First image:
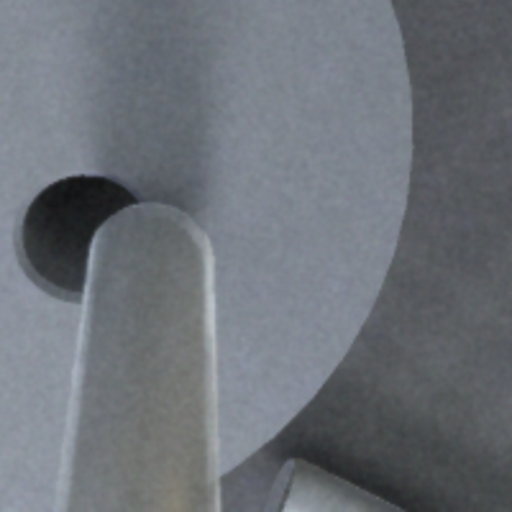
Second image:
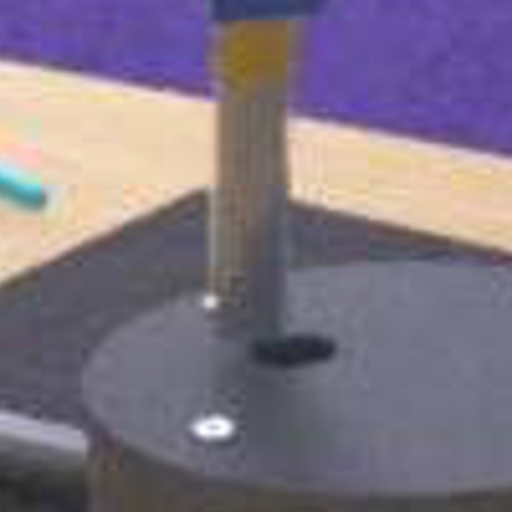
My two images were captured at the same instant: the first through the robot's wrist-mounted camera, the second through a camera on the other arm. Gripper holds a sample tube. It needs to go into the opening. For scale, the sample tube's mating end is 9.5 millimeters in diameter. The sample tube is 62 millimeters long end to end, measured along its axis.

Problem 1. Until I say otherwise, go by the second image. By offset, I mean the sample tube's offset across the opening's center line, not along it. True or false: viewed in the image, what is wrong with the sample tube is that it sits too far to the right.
False
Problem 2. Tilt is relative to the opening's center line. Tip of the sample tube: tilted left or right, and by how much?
Left by 2°
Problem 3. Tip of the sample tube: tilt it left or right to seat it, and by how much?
Right by 2°
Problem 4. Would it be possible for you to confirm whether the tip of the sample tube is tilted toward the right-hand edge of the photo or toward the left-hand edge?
It is tilted toward the left-hand edge.
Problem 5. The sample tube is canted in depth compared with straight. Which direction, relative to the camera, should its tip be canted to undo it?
Away from the camera
